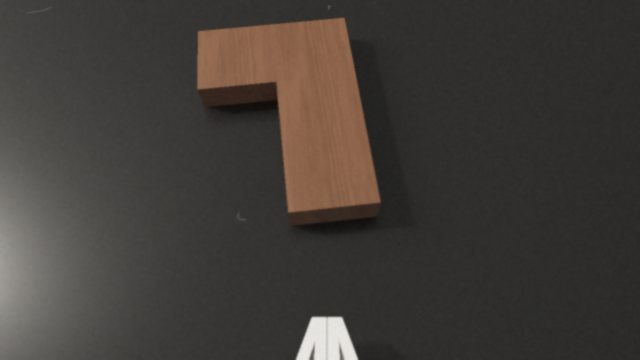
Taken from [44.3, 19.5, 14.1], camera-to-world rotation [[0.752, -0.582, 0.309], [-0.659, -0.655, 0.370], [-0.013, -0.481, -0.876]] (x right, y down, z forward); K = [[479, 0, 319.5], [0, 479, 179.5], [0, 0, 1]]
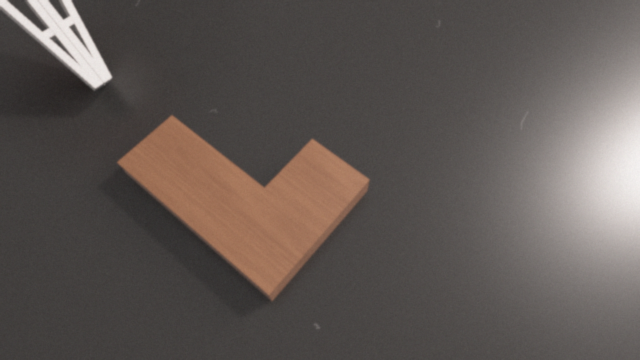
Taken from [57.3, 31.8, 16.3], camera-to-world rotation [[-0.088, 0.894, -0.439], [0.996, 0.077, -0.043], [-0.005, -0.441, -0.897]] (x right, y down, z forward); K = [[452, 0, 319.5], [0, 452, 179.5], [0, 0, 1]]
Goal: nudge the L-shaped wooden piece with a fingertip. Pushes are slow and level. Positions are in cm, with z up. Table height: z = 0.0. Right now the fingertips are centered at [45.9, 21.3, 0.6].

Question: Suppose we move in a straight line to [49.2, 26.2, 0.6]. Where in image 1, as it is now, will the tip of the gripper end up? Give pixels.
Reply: [303, 157]

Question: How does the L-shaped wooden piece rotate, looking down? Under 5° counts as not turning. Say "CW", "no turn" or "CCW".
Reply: no turn

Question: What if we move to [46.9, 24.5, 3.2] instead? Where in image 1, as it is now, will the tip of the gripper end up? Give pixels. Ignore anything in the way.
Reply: [273, 200]

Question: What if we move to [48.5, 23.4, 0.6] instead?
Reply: [347, 229]
